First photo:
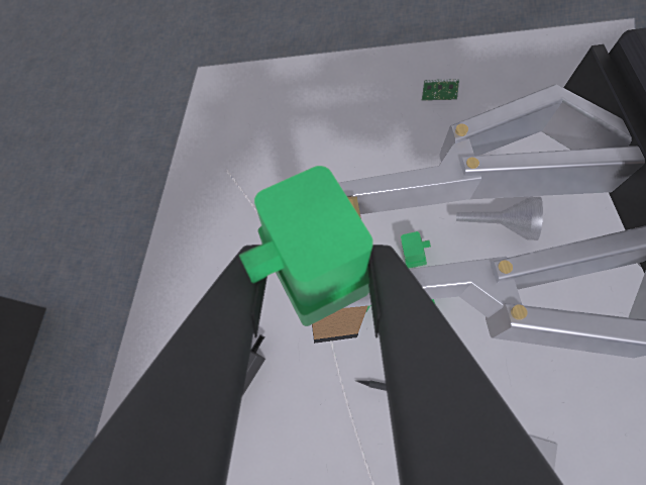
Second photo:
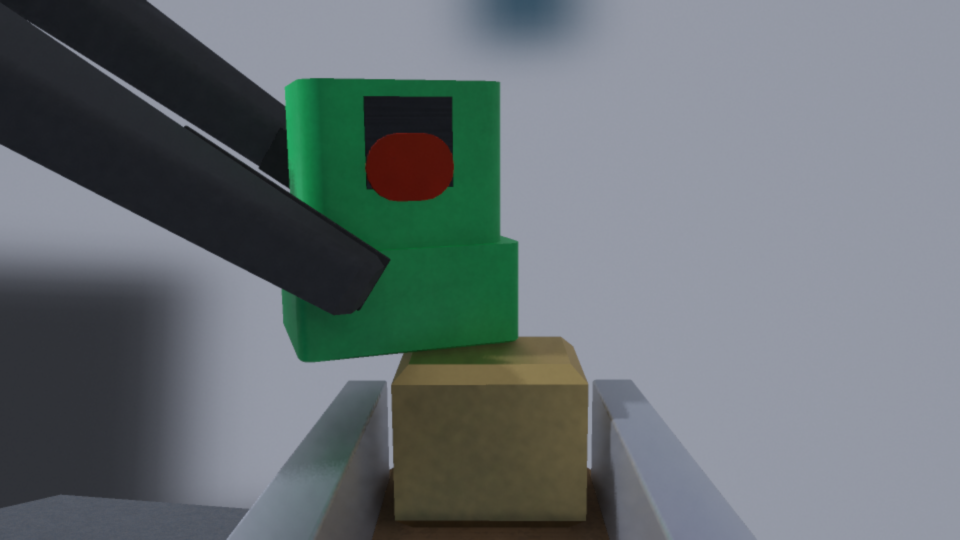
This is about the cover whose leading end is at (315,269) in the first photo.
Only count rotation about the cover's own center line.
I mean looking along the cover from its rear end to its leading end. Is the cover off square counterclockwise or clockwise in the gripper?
Counterclockwise

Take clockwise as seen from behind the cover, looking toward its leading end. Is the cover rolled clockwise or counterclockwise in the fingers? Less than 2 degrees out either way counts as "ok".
Counterclockwise

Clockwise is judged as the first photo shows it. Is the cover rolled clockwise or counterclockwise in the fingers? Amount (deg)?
Counterclockwise, 28 degrees
